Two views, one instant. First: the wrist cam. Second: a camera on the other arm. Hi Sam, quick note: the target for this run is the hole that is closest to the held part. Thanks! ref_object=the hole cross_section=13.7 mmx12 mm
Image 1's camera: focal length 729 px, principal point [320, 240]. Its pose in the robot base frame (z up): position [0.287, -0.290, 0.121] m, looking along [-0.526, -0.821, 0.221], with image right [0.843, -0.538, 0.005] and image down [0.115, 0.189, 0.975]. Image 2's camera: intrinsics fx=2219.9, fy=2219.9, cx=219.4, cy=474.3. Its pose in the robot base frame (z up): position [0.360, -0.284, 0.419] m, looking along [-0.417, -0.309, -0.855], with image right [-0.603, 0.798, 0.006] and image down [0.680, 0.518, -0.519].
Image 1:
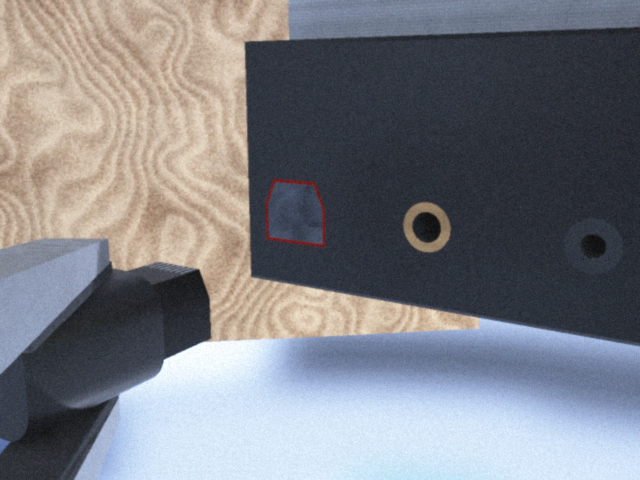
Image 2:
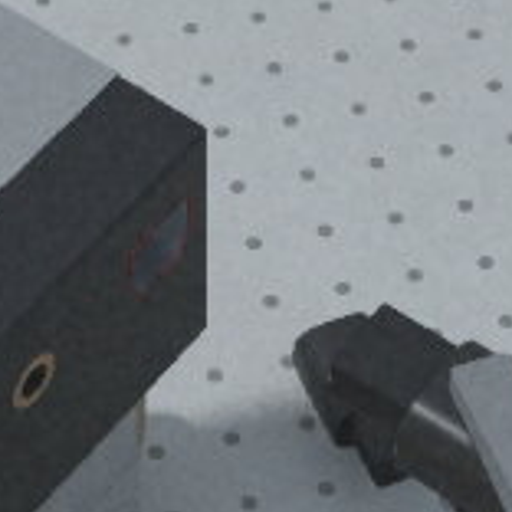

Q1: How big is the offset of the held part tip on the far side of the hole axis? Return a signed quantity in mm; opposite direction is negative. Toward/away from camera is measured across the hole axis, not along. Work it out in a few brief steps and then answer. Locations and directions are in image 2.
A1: Image 2: leading end at [354, 354], hole at [159, 250]
Image 1: leading end at [181, 298], hole at [294, 212]
Let g be the gap along the axis, d the offset away from image 2's camera, and s the offset downward in image 2
s ≈ -2.0 mm
In image 2 it looks 31.3 mm out along the axis: 0.92 g + 0.38 d = 31.3
In image 1 it looks 8.7 mm across the axis (down is positive): -0.98 d - 0.21 s = 8.7
Solving: g = 37.5 mm, d = -8.4 mm
=> -8.4
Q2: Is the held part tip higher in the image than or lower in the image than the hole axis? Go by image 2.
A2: higher
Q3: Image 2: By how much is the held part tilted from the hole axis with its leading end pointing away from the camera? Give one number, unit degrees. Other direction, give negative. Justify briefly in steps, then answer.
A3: Leading end at [354, 354]
10 mm back along its center line: [411, 389]
If it were straight, that would be at [411, 389]
The difference has a component of 0.0 px away from the camera
At about 1.83 px/mm, that's 0.0 / 1.83 = 0.0 mm
Its rear end leans asin(0.0 / 10) = 0° that way
=> 0
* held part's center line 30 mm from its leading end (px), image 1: [24, 355]
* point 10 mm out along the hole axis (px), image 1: [265, 220]
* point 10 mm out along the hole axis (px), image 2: [212, 283]
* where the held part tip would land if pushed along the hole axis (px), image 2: [147, 227]
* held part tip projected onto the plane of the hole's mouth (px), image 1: [305, 252]
